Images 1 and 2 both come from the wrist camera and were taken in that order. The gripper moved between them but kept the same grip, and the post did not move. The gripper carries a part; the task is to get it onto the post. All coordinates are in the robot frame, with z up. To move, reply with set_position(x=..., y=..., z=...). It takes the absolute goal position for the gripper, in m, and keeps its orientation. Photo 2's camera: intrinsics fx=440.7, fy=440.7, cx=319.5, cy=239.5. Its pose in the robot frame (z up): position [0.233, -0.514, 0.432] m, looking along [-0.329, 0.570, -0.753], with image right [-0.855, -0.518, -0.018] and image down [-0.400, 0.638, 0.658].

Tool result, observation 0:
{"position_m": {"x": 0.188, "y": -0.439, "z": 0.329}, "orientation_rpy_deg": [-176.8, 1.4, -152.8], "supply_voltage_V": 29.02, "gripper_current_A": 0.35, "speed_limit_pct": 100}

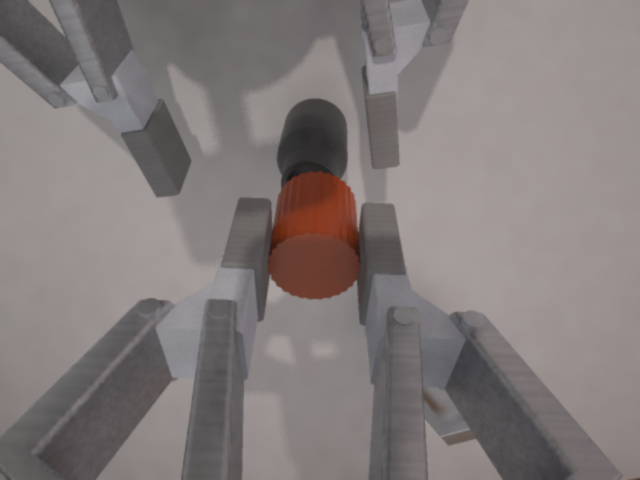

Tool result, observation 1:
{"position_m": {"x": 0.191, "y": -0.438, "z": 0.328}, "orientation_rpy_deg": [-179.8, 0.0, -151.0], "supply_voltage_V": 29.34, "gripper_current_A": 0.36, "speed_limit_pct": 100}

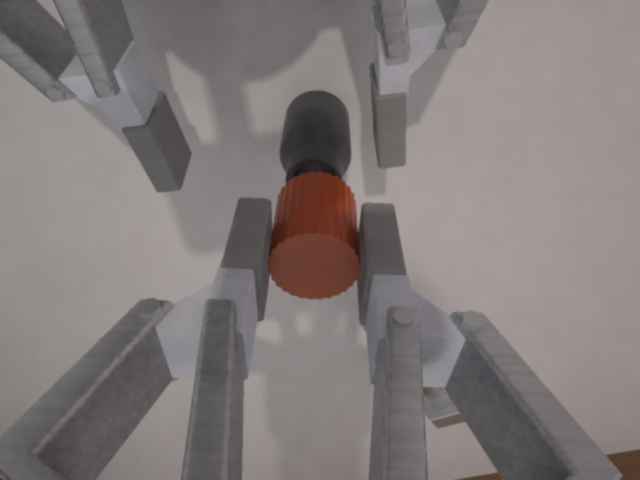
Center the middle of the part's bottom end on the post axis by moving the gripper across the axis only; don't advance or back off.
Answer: set_position(x=0.192, y=-0.438, z=0.328)

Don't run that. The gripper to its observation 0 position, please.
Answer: set_position(x=0.188, y=-0.439, z=0.329)

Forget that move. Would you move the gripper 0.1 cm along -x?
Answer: set_position(x=0.190, y=-0.438, z=0.328)
